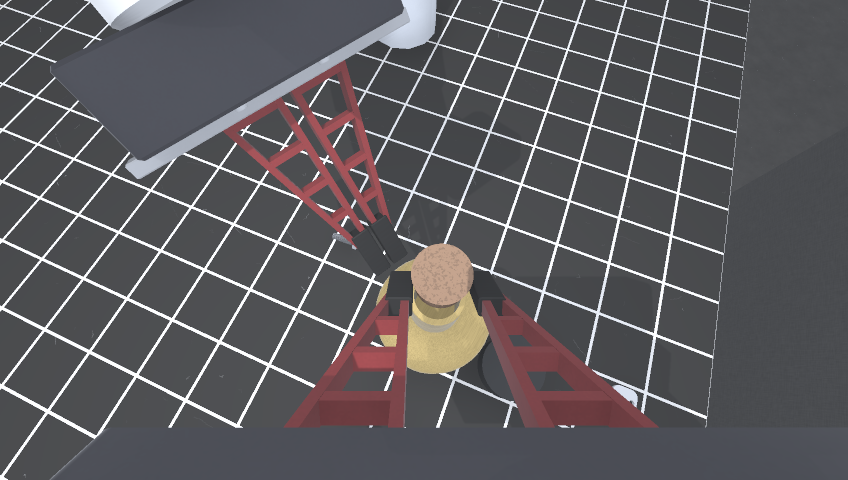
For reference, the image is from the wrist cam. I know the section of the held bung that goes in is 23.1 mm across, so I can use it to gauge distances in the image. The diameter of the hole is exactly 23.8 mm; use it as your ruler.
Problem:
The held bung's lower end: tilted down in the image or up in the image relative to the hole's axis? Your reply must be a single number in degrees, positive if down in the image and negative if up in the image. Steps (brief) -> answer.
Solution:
Lower end at [438, 287]
30 mm back along its center line: [441, 274]
If it were straight, that would be at [442, 270]
The difference has a component of 4.0 px down in the image
At about 2.44 px/mm, that's 4.0 / 2.44 = 1.6 mm
Its upper end leans asin(1.6 / 30) = 3° that way, so its lower end points up in the image
Final answer: -3
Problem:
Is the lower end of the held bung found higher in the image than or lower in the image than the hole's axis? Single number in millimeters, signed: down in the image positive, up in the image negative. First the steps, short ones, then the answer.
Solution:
Lower end at [438, 287], hole at [437, 295]
Gap along the axis ≈ 12.4 mm
Pushed straight in, it lands at [437, 292]
Its miss has a component of 2.5 px up in the image
Scale that way ≈ 1.95 px/mm
Offset = 2.5 / 1.95 = 1.3 mm
Final answer: -1.3
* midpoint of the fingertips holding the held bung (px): [440, 278]
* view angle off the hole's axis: 12°
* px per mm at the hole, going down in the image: 2.0
